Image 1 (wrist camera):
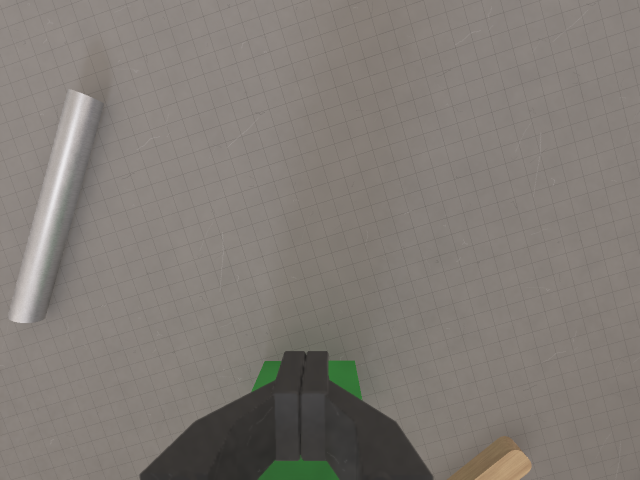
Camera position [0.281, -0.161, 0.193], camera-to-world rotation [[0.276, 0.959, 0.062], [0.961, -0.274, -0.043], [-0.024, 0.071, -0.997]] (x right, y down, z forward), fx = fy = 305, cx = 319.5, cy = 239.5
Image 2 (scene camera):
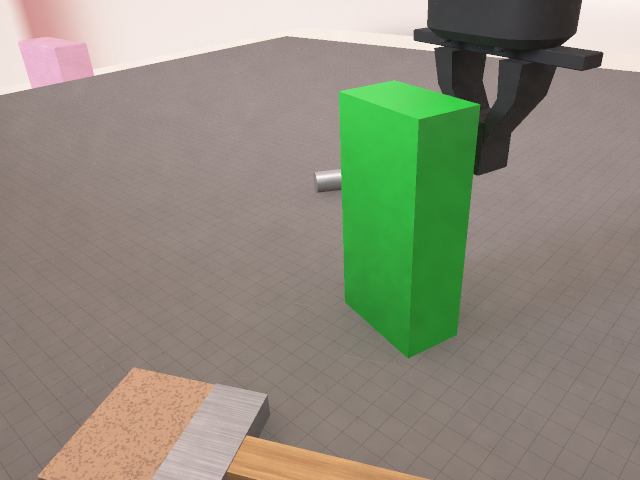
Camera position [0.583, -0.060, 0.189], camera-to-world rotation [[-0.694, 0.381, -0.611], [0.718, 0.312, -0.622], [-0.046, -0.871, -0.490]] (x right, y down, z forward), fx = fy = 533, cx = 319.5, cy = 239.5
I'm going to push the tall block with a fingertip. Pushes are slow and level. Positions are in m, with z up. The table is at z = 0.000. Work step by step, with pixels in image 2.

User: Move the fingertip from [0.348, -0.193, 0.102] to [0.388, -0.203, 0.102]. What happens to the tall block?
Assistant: Center of mass: [401, 220]
Path: [461, 131] to [397, 149]
The push is 0.102 m up, and the edge of the base is 0.017 m past the center of mass.
Tipping takes table friction over about 0.2, and most tables have more.
Answer: It starts to tip over.
